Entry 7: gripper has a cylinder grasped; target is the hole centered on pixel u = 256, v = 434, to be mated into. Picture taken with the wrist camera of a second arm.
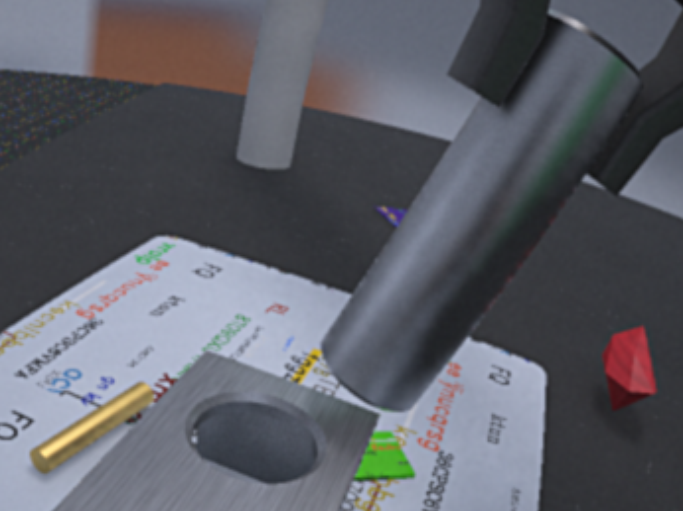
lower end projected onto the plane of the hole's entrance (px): (355, 407)
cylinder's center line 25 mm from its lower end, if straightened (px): (388, 299)
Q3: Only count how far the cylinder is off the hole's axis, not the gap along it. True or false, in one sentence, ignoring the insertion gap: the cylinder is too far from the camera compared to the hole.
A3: True, it is too far from the camera.
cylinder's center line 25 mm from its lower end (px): (414, 308)
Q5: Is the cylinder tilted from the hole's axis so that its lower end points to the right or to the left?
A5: left
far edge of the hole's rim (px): (269, 399)
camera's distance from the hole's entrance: 17.7 cm
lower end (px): (364, 376)
